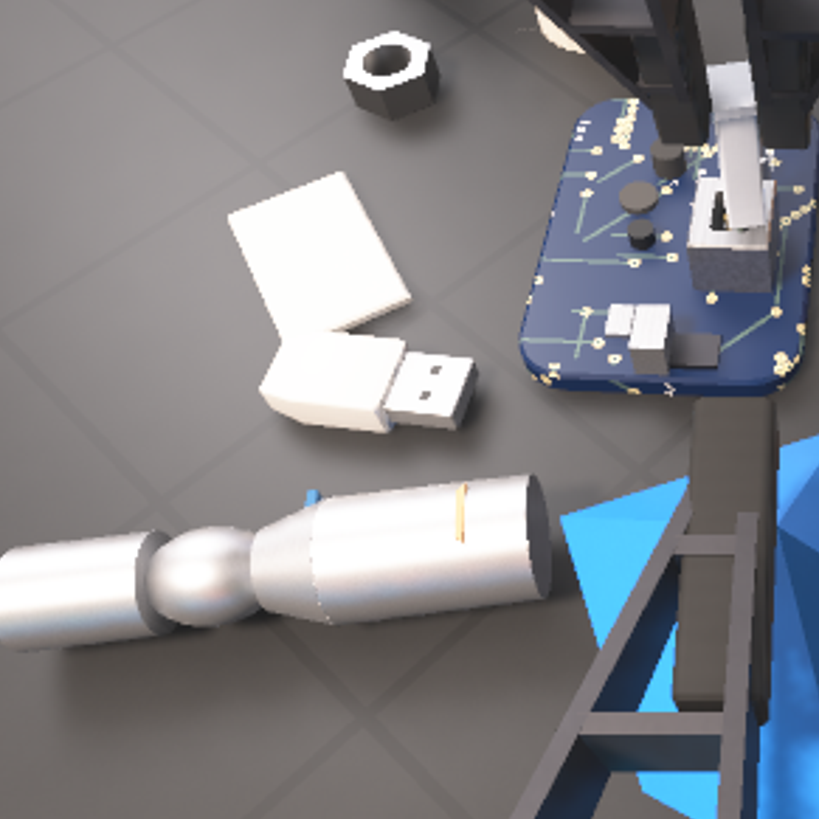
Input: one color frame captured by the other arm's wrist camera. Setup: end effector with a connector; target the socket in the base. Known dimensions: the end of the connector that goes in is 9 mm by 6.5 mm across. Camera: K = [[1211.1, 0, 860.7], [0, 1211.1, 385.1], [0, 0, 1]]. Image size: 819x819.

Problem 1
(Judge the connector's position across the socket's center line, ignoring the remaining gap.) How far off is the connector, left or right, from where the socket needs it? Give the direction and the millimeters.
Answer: 2.2 mm right
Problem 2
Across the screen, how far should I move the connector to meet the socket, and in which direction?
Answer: 2.2 mm to the left
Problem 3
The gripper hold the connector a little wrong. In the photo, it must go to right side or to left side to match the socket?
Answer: Left side
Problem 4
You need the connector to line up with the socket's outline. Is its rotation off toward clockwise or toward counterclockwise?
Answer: It's off toward counterclockwise.
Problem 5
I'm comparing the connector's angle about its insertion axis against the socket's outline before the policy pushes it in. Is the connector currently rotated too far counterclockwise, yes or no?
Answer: Yes.
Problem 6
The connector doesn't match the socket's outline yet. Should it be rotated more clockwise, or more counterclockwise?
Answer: It should be rotated more clockwise.
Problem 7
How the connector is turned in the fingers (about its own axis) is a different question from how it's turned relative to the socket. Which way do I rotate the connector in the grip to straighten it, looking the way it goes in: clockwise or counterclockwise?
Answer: clockwise
